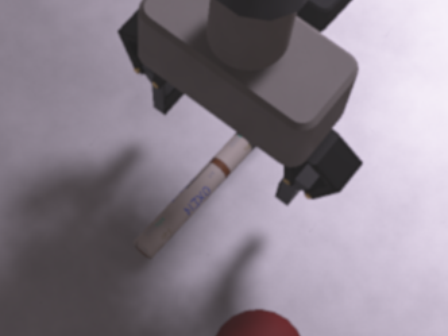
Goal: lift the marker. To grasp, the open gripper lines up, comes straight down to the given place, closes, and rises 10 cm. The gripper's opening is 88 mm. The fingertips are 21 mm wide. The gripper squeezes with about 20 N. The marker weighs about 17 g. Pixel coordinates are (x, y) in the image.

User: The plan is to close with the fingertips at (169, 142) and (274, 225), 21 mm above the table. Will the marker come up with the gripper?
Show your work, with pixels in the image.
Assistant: Way in: clear.
Between the pads: nothing. They close 5 mm short of it.
Answer: No.
